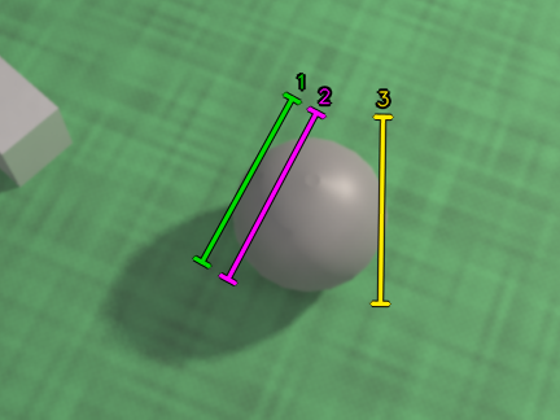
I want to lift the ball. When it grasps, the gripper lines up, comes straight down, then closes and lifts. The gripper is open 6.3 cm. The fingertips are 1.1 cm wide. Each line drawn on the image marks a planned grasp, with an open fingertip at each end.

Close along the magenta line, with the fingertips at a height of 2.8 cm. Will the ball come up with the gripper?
Yes.
